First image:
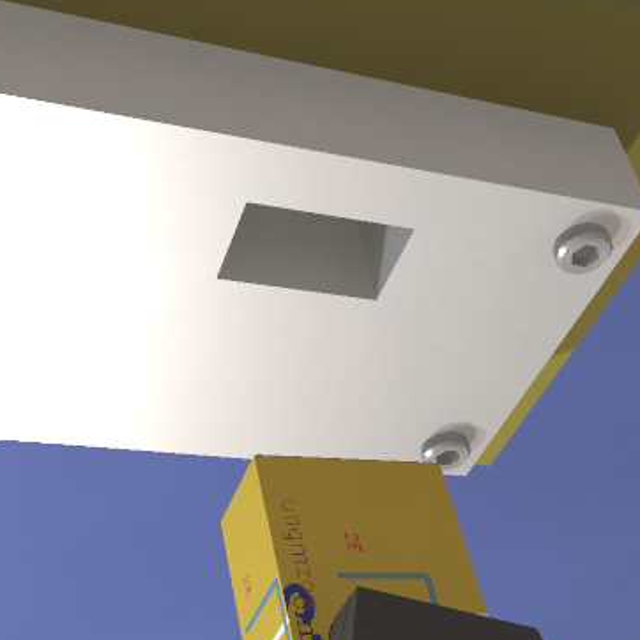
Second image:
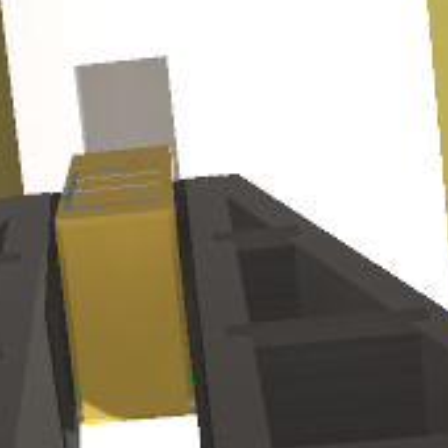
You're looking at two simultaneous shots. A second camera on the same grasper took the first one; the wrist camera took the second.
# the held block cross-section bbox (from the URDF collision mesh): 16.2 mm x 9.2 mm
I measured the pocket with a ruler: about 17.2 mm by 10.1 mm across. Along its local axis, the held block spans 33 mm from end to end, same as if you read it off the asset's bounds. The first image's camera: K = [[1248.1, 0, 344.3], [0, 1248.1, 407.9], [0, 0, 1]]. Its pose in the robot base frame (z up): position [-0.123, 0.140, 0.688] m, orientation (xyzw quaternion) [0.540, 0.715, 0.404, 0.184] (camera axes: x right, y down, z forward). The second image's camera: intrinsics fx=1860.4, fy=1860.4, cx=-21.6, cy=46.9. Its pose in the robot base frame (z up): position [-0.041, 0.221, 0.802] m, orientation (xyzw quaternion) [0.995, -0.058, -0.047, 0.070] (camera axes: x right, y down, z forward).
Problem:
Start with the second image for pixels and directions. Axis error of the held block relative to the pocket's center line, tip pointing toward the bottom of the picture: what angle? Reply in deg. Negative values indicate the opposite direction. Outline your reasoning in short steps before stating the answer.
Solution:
Tip at (131, 233)
30 mm back along its center line: (126, 310)
If it were straight, that would be at (129, 326)
The difference has a component of 15.4 px toward the top of the picture
At about 12.34 px/mm, that's 15.4 / 12.34 = 1.2 mm
Its back end leans asin(1.2 / 30) = 2° that way, so its tip points toward the bottom of the picture
Final answer: 2

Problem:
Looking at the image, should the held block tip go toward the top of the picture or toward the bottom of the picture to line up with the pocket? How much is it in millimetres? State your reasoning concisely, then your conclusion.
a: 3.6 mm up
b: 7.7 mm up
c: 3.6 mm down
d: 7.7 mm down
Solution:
Tip at (131, 233), pocket at (128, 138)
Gap along the axis ≈ 28.3 mm
Pushed straight in, it lands at (132, 170)
Its miss has a component of 32.3 px toward the bottom of the picture
Scale that way ≈ 8.98 px/mm
Offset = 32.3 / 8.98 = 3.6 mm
Final answer: a

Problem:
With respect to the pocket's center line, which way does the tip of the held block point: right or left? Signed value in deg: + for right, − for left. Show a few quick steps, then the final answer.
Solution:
Tip at (131, 233)
30 mm back along its center line: (126, 310)
If it were straight, that would be at (129, 326)
The difference has a component of 3.0 px left
At about 12.79 px/mm, that's 3.0 / 12.79 = 0.2 mm
Its back end leans asin(0.2 / 30) = 0° that way
Final answer: 0

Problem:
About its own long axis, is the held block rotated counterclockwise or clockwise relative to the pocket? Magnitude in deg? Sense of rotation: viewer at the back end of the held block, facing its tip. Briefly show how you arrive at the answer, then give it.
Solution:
Across its tip, its midline runs from (87, 237) to (174, 229)
Matched to the pocket, that would run from (87, 237) to (174, 229)
So it's rolled about 0°
Final answer: 0 deg
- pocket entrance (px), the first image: (315, 253)
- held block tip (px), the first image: (328, 488)
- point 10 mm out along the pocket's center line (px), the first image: (332, 329)
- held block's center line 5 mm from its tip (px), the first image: (341, 539)
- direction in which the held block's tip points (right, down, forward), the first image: [-0.21, -0.78, 0.59]
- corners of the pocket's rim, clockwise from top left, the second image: (73, 65), (166, 55), (183, 209), (91, 219)
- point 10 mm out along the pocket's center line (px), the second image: (128, 156)
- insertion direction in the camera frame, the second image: [0.09, -0.14, 0.99]
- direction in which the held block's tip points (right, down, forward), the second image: [0.09, -0.10, 0.99]
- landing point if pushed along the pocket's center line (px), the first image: (280, 248)

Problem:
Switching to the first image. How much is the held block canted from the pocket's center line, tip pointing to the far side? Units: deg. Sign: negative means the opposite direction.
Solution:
-1
